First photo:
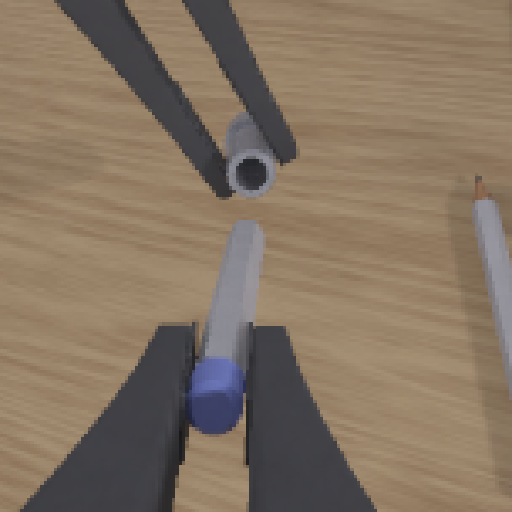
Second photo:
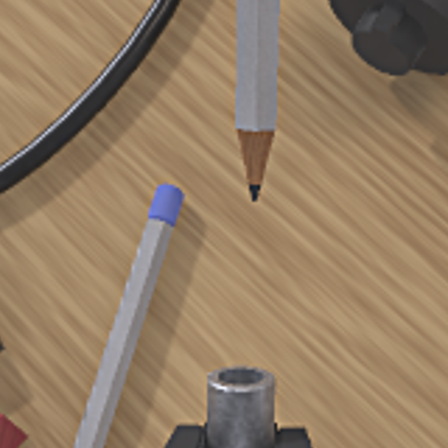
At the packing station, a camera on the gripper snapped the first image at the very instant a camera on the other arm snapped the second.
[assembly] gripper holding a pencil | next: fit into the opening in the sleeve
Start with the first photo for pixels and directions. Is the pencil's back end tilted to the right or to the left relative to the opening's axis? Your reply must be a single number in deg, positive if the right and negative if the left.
-2
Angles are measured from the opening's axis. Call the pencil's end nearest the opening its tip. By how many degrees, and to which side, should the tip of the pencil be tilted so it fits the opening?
2° to the left
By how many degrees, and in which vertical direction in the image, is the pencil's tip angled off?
2° down
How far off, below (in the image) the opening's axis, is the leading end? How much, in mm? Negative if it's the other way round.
3.5
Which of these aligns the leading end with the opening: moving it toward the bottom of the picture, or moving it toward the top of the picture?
up
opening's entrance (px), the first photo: (251, 174)
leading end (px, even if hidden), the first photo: (249, 222)
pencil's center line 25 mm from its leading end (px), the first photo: (243, 251)
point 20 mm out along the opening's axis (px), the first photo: (250, 195)
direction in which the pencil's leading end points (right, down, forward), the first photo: [0.06, -0.20, 0.98]
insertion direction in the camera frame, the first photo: [0.02, -0.24, 0.97]
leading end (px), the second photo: (254, 201)
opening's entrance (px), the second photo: (240, 376)
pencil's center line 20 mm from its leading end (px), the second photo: (256, 77)
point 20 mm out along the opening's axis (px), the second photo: (241, 263)
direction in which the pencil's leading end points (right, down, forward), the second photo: [-0.02, 0.94, 0.34]
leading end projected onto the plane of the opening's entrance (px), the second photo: (252, 370)
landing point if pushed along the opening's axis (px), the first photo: (250, 188)
